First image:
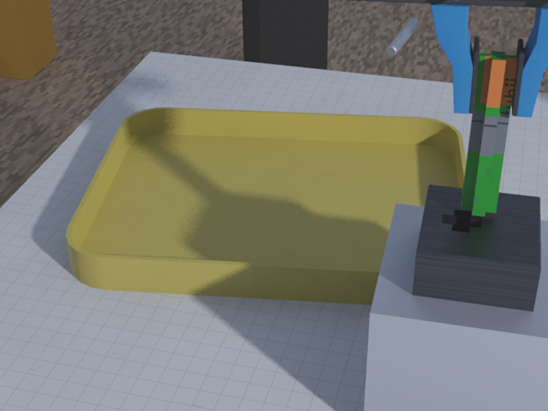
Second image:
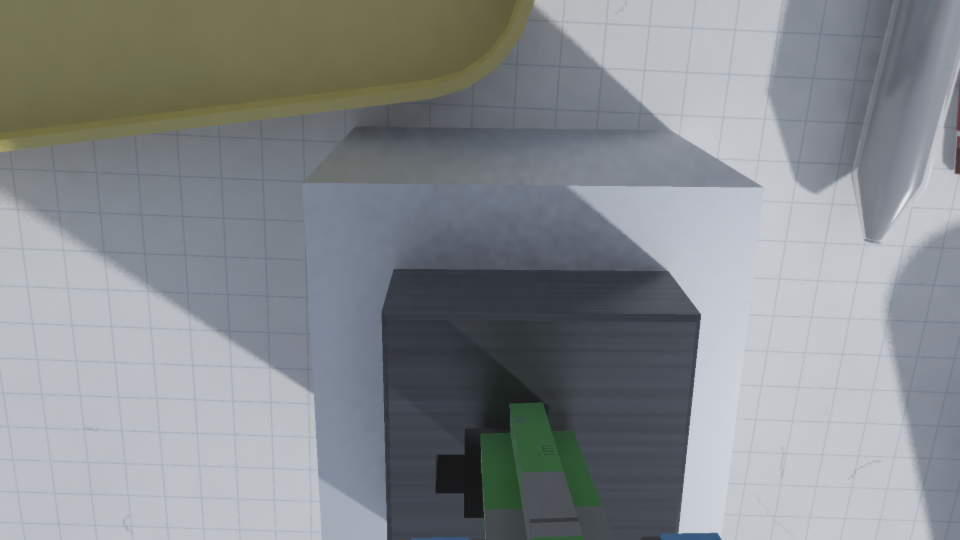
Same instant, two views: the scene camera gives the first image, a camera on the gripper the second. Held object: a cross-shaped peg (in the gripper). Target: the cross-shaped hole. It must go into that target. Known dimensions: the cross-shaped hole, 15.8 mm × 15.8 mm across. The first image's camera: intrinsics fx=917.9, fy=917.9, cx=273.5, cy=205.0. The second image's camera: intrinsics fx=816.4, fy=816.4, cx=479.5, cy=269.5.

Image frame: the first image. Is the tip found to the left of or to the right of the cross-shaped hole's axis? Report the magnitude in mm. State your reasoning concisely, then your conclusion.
Tip at (478, 208), cross-shaped hole at (461, 220)
Gap along the axis ≈ 2.7 mm
Pushed straight in, it lands at (477, 214)
Its miss has a component of 14.8 px to the right
Scale that way ≈ 2.53 px/mm
Offset = 14.8 / 2.53 = 5.8 mm
Final answer: 5.8 mm right

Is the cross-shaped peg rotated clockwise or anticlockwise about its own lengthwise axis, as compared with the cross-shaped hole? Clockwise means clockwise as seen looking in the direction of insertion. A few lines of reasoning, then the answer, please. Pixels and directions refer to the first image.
Across its tip, its midline runs from (460, 207) to (495, 210)
Matched to the cross-shaped hole, that would run from (460, 206) to (495, 211)
So it's rolled about 2° anticlockwise
Final answer: Anticlockwise

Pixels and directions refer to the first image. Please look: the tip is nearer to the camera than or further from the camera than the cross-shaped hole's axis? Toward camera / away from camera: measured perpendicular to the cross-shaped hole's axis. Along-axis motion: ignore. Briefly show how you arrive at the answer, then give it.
The first image: tip at (478, 208), cross-shaped hole at (461, 220)
The second image: tip at (527, 447), cross-shaped hole at (486, 474)
Let g be the gap along the axis, d the offset away from the first image's camera, and s the offset to the right in the first image
s ≈ 5.8 mm
In the first image it looks 5.6 mm out along the axis: 0.84 g + 0.54 d - 0.01 s = 5.6
In the second image it looks -3.6 mm out along the axis: 0.53 g - 0.85 d + 0.05 s = -3.6
Solving: g = 2.7 mm, d = 6.3 mm
Final answer: Further

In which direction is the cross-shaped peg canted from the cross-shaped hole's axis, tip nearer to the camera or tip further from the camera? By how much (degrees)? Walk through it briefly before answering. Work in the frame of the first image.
Tip at (478, 208)
50 mm back along its center line: (494, 89)
If it were straight, that would be at (493, 96)
The difference has a component of 8.8 px further from the camera
At about 1.13 px/mm, that's 8.8 / 1.13 = 7.8 mm
Its back end leans asin(7.8 / 50) = 9° that way, so its tip points nearer to the camera
Final answer: 9° nearer

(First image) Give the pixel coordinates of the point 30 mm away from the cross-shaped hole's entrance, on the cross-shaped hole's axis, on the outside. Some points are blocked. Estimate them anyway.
(469, 155)

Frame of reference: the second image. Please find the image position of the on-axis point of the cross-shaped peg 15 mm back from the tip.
(536, 490)

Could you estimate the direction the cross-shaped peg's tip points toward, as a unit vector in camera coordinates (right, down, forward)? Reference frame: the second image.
[-0.02, -0.16, 0.99]

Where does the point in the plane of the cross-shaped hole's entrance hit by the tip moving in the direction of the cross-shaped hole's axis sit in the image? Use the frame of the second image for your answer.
(526, 438)

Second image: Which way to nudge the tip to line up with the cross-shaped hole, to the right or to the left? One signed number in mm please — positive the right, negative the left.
-6.5

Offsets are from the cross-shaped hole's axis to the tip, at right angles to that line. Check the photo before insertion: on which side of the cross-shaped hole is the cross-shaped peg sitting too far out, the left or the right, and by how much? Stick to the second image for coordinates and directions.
The right, 6.5 mm

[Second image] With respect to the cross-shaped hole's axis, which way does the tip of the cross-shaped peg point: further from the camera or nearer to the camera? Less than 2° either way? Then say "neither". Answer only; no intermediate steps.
Further

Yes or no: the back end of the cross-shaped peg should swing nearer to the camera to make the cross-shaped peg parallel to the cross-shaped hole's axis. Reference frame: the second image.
No
